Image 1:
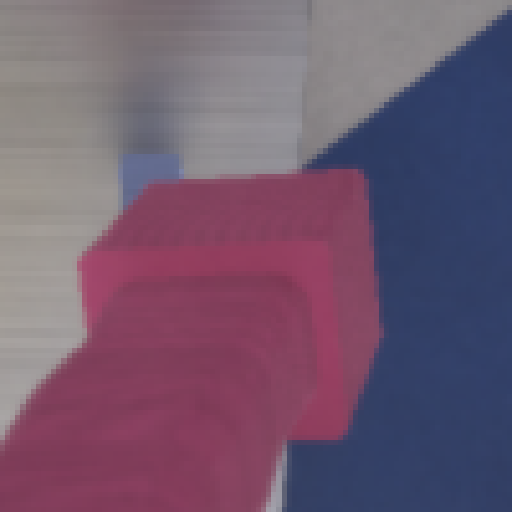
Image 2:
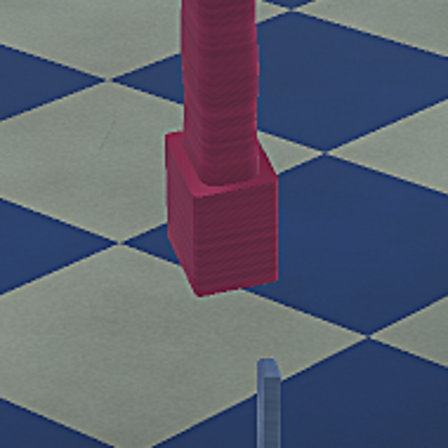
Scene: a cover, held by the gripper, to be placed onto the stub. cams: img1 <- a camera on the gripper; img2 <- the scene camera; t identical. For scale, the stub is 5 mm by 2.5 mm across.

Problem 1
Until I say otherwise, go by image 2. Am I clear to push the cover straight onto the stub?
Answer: No. Tilt the cover's rear end 15° further from the camera, pivoting on its leading end. Turn it 9° clockwise, as seen from its rear end. Move the cover 6.2 mm to the right and 4.6 mm nearer to the camera. Then slide it straight on.
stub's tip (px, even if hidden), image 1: (161,270)
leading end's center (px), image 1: (261,262)
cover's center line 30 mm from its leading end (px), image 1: (156,434)
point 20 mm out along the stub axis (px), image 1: (174,386)
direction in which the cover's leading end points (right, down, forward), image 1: [0.31, -0.24, 0.92]
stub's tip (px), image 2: (269,364)
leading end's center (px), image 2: (222,258)
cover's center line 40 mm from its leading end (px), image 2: (218,2)
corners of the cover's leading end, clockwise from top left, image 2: (166,234), (248,218), (280,282), (196,299)
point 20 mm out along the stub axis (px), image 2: (271,223)
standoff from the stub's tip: 12.9 mm
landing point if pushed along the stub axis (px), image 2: (222,348)
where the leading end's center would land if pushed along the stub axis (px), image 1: (244,197)
